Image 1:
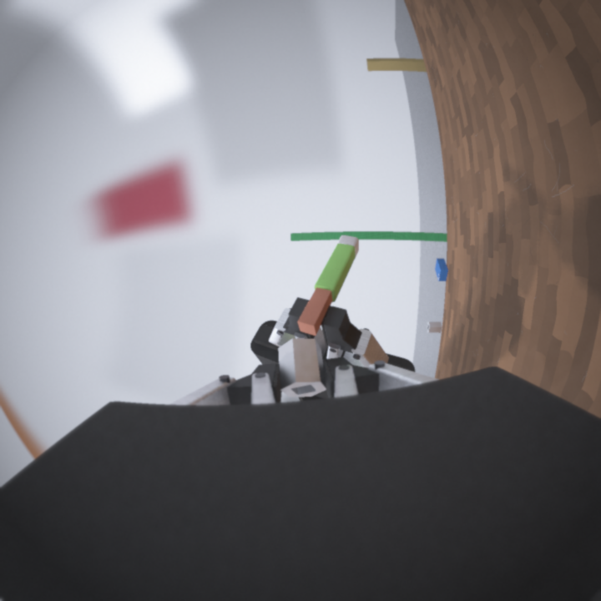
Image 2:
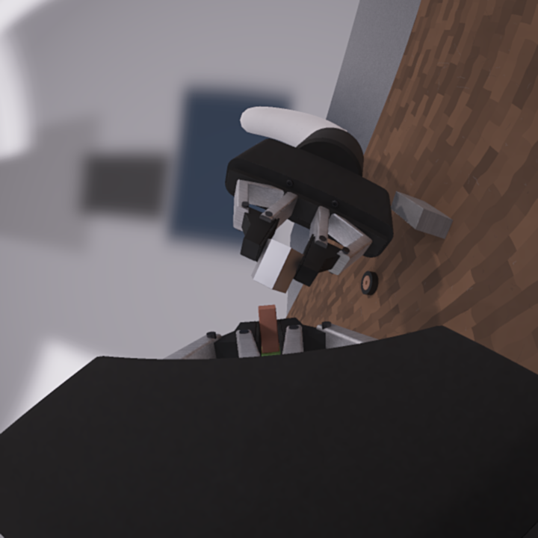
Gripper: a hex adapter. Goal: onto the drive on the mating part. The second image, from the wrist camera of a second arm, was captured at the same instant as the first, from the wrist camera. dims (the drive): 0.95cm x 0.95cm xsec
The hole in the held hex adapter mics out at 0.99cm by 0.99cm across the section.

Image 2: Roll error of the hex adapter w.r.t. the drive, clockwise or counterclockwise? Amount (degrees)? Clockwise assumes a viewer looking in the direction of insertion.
9 degrees counterclockwise
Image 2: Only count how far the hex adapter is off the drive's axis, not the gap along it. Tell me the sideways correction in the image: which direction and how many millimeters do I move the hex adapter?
Left, 2 mm
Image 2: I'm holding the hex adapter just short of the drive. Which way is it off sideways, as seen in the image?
Right.
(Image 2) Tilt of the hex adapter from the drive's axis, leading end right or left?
left
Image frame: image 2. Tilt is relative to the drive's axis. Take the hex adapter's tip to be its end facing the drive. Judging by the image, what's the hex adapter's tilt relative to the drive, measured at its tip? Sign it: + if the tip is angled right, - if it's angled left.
-30°
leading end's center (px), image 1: (300, 348)
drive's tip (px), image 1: (306, 328)
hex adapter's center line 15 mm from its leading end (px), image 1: (302, 375)
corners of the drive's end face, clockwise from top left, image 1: (297, 321), (314, 326), (316, 335), (300, 331)
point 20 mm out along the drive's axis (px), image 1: (290, 360)
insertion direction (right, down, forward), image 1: [0.42, -0.74, 0.53]
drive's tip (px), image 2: (266, 307)
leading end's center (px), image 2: (267, 284)
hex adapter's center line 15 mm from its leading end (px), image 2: (279, 259)
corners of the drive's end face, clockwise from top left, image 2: (258, 305), (275, 304), (276, 308), (257, 309)
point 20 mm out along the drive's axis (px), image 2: (263, 270)
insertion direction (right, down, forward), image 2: [0.08, 0.99, 0.06]
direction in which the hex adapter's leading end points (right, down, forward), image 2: [-0.42, 0.91, 0.06]
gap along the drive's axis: 12 mm
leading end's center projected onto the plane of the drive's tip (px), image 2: (269, 306)
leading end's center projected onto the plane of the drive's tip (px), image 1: (309, 329)
